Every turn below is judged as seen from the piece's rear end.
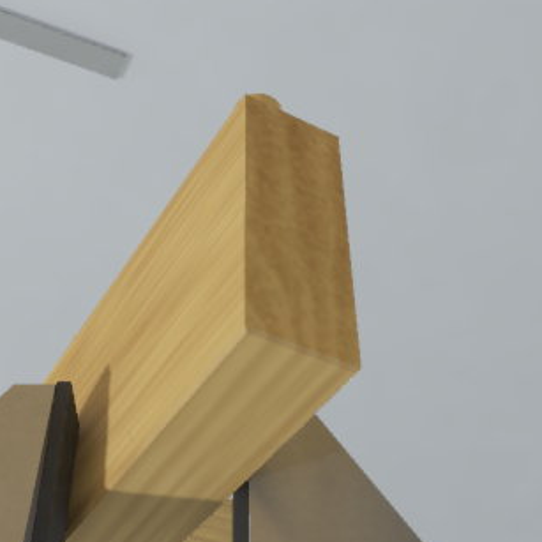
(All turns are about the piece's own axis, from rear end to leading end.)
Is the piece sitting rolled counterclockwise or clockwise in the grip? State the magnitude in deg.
Clockwise, 30°
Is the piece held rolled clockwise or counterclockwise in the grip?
Clockwise
